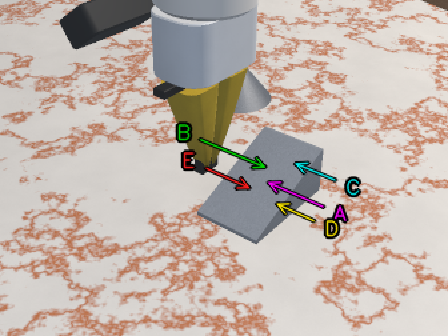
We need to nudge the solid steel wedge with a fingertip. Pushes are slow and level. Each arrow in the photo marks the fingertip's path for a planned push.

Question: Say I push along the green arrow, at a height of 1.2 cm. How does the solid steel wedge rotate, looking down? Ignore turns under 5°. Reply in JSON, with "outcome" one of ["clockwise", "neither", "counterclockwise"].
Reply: {"outcome": "clockwise"}
